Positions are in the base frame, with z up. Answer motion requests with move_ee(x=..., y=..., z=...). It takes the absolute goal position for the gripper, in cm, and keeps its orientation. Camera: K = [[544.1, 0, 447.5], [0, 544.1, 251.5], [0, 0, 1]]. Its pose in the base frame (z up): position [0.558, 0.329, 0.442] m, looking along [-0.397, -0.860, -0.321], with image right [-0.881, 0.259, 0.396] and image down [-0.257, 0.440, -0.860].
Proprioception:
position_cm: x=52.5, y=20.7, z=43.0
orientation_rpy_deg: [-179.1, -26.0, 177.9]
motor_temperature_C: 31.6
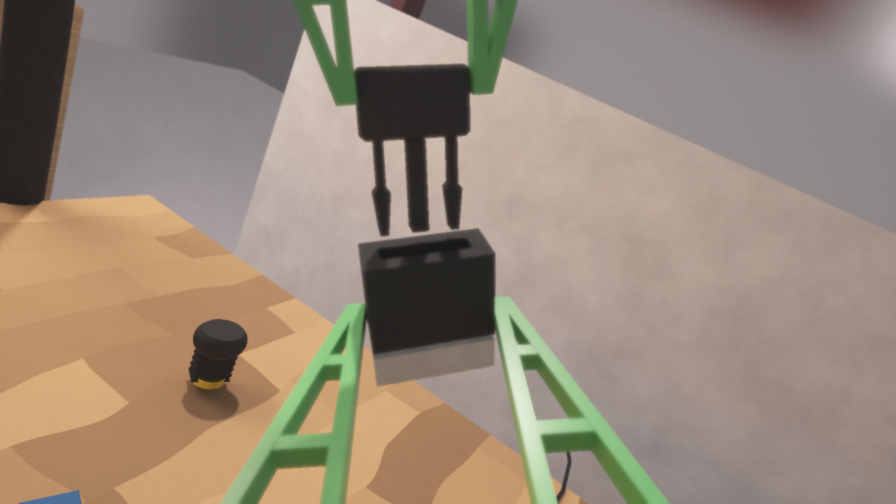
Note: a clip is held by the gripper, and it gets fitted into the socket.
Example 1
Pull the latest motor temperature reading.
31.6 C
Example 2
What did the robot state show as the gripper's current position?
x=52.5, y=20.7, z=43.0
